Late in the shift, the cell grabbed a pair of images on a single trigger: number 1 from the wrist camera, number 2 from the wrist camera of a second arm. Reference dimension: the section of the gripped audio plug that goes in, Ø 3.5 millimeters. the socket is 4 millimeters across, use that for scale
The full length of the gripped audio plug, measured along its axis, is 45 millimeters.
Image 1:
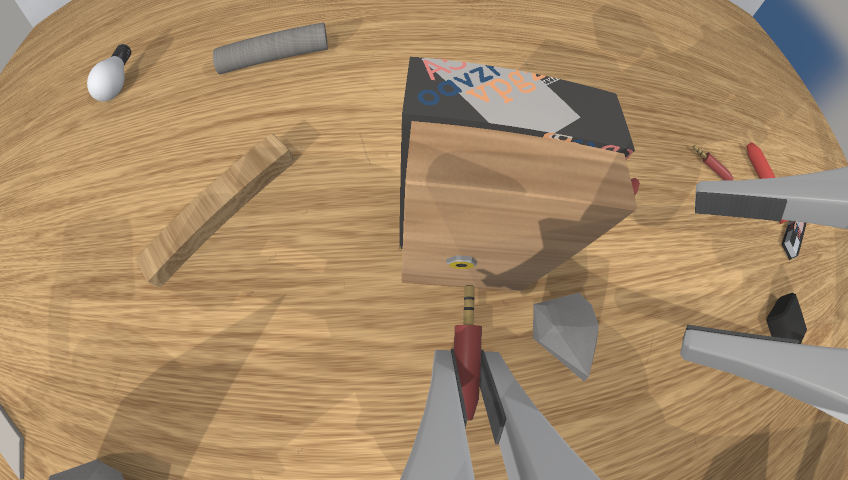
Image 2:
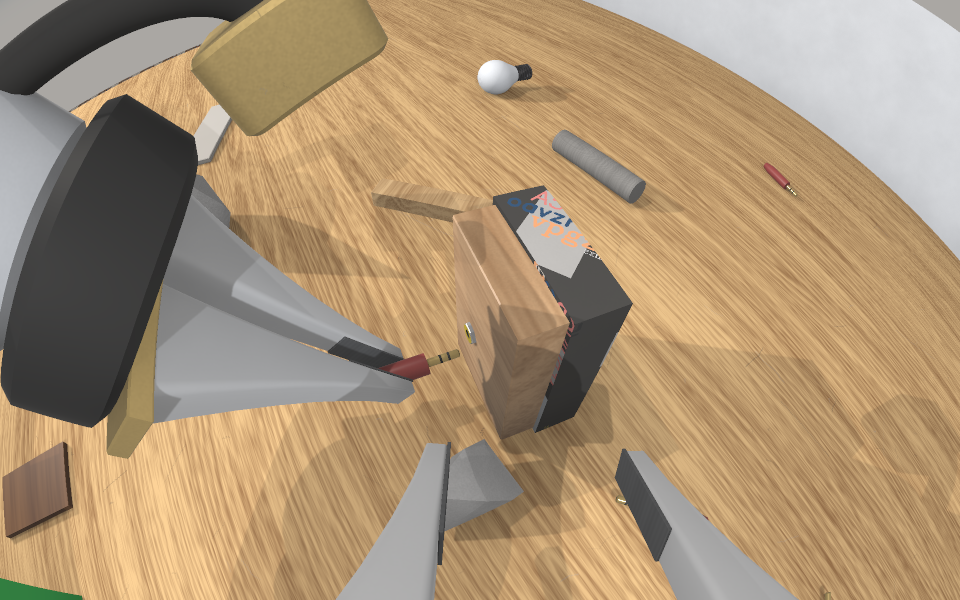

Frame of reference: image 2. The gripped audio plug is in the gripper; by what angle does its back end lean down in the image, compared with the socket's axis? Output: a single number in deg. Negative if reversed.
+1
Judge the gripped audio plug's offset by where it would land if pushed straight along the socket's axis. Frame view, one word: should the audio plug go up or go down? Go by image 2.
up
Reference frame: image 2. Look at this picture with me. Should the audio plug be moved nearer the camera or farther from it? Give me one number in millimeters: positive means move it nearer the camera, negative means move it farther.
+2.8 mm
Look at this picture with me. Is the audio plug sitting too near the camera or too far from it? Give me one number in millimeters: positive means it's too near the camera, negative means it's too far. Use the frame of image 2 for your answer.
-2.8 mm
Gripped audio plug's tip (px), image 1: (469, 285)
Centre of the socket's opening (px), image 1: (461, 265)
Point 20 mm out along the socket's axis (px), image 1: (459, 325)
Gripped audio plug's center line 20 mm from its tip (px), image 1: (467, 344)
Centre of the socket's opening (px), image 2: (467, 334)
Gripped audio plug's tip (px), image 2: (459, 352)
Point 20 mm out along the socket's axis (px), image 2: (421, 349)
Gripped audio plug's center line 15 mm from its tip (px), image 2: (424, 364)
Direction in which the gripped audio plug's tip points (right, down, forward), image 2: [0.93, -0.31, 0.22]
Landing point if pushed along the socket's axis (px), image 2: (471, 348)
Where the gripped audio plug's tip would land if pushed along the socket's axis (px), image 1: (469, 270)
